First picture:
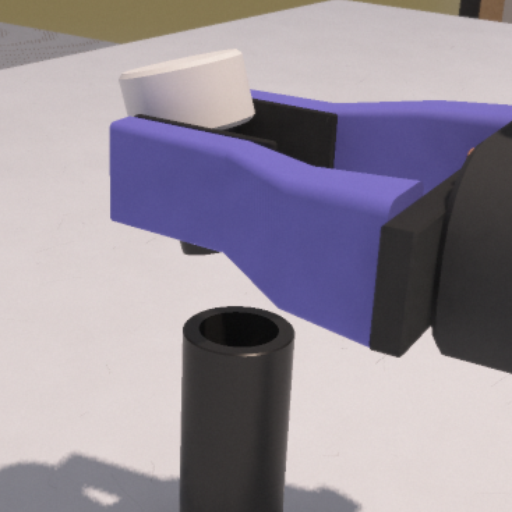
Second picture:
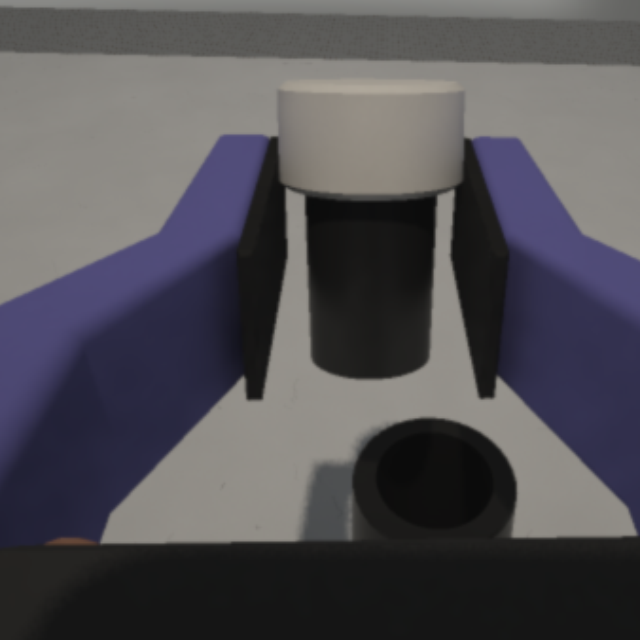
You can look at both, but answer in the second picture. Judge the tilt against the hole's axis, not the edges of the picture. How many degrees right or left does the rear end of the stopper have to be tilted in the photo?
2° right.

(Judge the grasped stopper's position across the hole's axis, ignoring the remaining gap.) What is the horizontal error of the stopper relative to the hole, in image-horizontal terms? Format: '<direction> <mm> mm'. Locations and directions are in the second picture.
left 11 mm

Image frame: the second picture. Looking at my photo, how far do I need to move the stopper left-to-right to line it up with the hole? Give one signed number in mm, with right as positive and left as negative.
+11 mm

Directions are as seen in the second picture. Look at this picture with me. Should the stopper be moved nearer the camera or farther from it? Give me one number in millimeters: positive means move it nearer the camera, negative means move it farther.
-2 mm

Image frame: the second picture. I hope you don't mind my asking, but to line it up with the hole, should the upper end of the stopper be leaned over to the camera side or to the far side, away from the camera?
Camera side
